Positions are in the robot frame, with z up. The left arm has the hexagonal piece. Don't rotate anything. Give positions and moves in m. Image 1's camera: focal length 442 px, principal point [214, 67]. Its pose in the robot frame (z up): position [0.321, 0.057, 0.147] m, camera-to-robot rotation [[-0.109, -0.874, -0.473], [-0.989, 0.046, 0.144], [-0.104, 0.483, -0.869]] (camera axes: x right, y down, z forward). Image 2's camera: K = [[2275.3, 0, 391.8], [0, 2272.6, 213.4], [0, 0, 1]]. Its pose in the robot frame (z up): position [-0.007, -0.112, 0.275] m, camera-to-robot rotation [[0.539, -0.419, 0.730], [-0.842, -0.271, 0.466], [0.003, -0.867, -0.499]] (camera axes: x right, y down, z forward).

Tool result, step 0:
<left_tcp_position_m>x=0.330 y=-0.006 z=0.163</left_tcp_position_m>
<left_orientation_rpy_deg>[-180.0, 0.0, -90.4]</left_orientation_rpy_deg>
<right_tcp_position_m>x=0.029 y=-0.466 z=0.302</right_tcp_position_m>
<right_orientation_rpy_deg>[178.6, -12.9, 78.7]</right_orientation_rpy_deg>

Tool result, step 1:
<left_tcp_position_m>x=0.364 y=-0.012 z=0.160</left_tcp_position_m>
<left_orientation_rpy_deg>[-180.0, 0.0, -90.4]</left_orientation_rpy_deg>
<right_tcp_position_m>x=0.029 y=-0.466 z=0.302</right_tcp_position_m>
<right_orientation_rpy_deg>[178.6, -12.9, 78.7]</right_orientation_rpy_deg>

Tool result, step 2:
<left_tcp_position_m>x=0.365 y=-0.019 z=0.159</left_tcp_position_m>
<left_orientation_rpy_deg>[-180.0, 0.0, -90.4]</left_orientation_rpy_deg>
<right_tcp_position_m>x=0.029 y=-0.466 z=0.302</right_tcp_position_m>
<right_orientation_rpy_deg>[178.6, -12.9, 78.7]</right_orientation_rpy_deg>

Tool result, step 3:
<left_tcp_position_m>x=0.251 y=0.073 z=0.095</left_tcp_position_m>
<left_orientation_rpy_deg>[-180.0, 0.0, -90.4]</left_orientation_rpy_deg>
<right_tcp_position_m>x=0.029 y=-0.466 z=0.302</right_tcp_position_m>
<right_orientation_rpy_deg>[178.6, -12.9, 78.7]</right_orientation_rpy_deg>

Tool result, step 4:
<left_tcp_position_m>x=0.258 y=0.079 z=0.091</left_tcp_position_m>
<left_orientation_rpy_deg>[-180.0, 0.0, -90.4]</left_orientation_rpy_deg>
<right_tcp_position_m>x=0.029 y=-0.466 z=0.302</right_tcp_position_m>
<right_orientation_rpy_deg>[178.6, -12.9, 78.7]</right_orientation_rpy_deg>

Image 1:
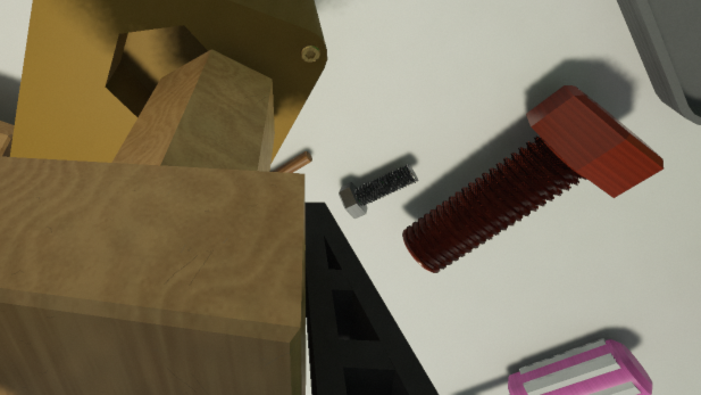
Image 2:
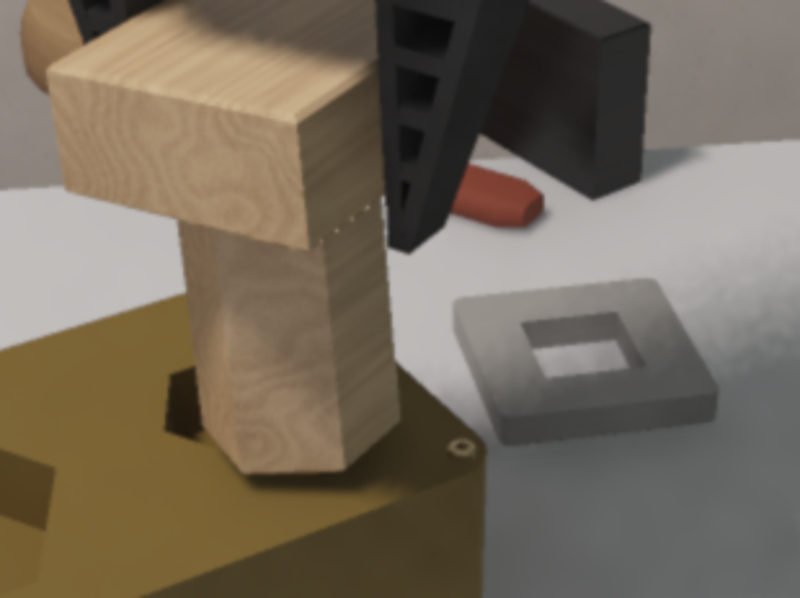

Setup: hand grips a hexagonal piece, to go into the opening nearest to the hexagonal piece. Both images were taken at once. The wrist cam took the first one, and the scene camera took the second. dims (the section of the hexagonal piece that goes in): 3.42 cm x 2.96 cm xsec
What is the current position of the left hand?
x=0.258 y=0.079 z=0.091
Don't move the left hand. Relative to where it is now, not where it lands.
x=0.000 y=0.000 z=0.000
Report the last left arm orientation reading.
[-180.0, 0.0, -90.4]
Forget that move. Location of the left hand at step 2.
x=0.365 y=-0.019 z=0.159
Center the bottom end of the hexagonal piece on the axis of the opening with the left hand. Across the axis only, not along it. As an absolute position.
x=0.264 y=0.094 z=0.091
